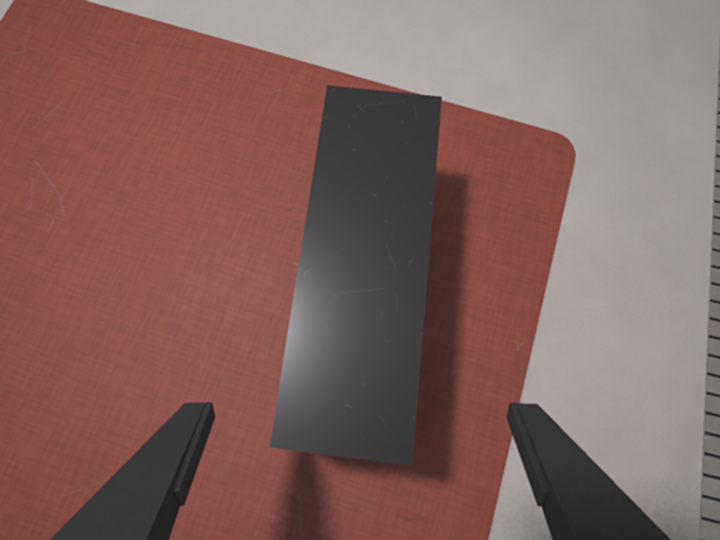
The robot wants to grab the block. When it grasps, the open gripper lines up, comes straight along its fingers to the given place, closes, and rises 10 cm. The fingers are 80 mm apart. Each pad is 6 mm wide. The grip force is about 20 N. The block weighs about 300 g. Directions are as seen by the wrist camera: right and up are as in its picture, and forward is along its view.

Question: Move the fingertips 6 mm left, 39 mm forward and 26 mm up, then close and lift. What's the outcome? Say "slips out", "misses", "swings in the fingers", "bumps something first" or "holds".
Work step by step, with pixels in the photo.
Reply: Open fingertips: (231, 302) and (456, 303)
Their height above the table: 46 mm
Way in: clear.
The fingers overlap it by 24 mm from their tips.
Width at the pads: 45 mm
Once gripped, the pads press on it about 10° from head-on.
Weight: about 300 g
Center of mass: (364, 277)
The pads can hold that.
Answer: holds

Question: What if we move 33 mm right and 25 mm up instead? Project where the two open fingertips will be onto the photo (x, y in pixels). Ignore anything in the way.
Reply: (336, 316) and (629, 317)

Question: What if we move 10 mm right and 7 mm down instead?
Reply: (251, 435) and (544, 436)
